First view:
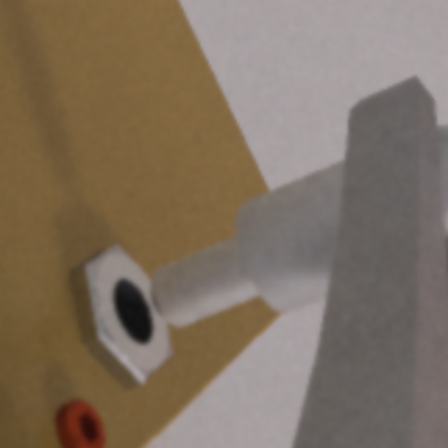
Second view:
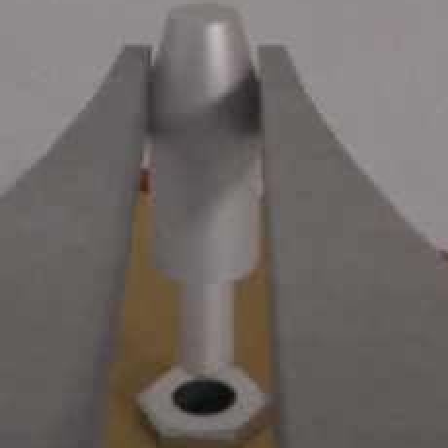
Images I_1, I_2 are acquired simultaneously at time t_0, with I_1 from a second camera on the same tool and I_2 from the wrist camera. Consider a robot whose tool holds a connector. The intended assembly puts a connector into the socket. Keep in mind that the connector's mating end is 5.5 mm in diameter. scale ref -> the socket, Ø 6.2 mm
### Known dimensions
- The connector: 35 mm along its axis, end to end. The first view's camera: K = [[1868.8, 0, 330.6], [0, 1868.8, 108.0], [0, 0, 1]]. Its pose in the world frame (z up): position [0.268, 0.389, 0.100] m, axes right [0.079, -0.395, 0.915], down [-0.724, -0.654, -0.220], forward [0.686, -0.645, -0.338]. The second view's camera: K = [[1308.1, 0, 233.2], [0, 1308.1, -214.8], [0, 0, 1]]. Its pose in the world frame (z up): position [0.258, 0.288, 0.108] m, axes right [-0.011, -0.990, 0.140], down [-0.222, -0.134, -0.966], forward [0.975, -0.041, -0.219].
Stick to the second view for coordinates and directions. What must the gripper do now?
It's lined up and straight, so guide it straight in.
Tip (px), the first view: [162, 300]
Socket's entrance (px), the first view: [133, 311]
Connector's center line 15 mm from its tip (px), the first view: [308, 240]
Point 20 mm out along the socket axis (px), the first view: [325, 231]
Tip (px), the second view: [204, 366]
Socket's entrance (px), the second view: [204, 397]
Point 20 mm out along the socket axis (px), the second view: [203, 198]
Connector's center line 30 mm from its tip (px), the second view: [203, 63]
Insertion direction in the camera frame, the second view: [0.00, 0.99, 0.13]
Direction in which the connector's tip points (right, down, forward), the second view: [0.00, 0.99, 0.13]
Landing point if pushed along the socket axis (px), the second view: [204, 397]
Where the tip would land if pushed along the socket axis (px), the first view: [132, 312]
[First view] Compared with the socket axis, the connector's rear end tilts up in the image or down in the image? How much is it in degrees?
0 degrees
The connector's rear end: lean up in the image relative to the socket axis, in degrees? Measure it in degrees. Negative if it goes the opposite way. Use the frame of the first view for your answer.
0
